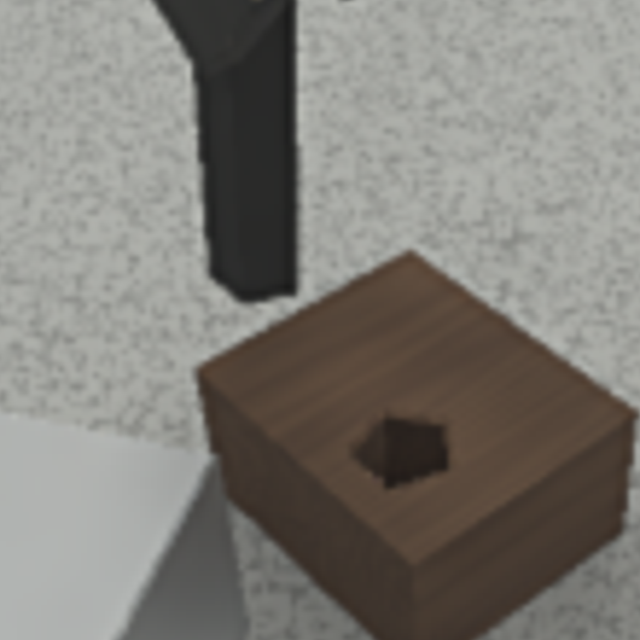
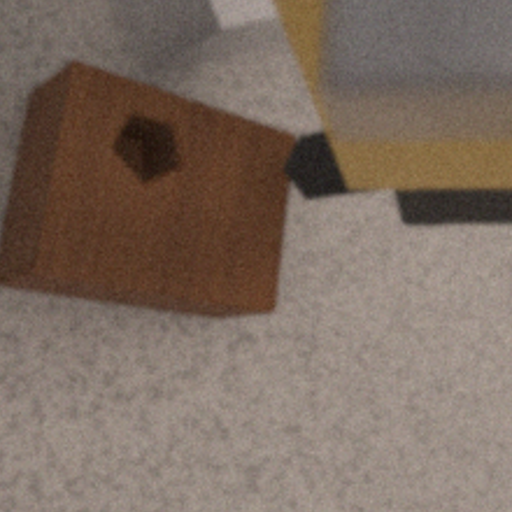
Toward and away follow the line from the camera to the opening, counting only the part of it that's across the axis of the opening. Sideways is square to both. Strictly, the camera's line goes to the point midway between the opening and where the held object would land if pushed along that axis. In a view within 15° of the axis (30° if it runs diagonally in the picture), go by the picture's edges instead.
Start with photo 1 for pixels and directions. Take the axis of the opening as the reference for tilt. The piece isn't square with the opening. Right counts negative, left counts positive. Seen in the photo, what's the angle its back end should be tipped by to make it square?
4°

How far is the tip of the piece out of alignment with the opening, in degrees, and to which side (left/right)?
4 degrees, left

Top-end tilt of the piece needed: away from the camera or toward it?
The top end needs tilting 2° toward the camera.

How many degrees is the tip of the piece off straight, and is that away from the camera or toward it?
2°, toward the camera

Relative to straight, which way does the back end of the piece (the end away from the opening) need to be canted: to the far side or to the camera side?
Camera side

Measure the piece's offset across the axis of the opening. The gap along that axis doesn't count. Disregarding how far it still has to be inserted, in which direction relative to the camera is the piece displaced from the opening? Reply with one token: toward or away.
away

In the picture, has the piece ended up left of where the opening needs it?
Yes
